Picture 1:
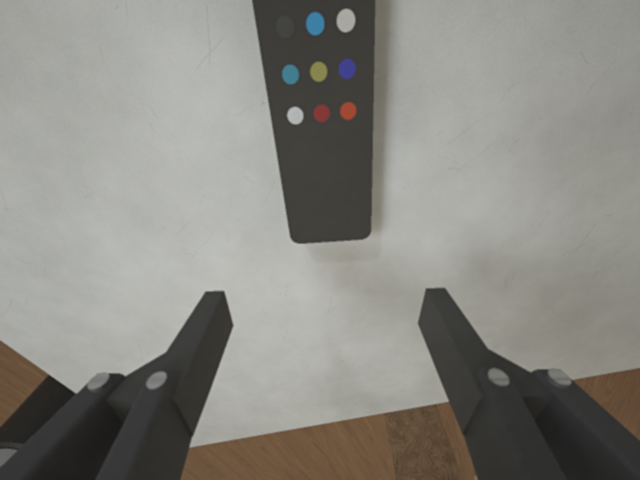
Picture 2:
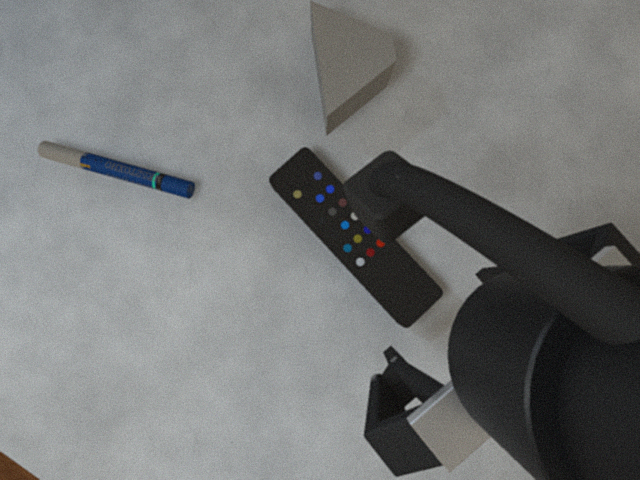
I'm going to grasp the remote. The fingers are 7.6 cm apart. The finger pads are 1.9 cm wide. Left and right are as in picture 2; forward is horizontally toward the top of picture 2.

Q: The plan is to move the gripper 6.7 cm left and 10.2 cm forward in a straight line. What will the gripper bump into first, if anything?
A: Nothing
